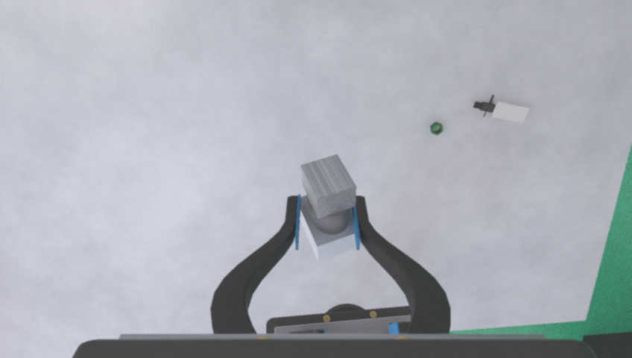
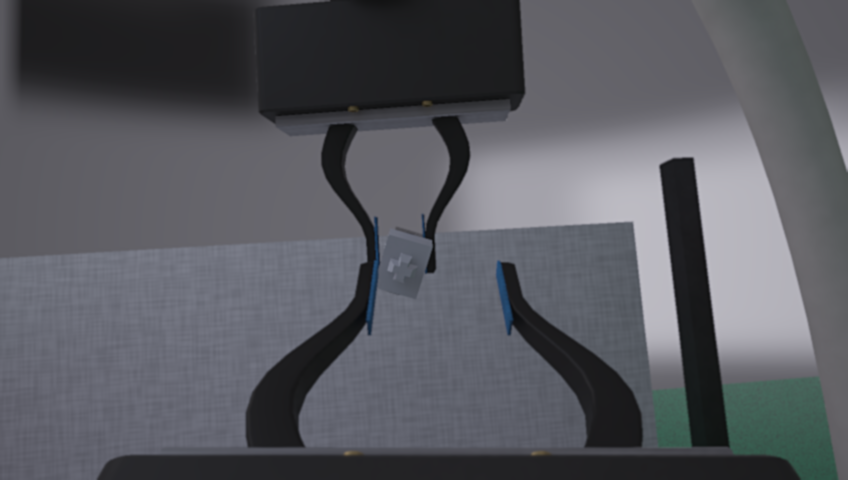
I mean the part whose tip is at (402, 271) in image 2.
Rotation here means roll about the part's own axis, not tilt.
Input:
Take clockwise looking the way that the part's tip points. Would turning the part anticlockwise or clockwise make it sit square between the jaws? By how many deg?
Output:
21° clockwise
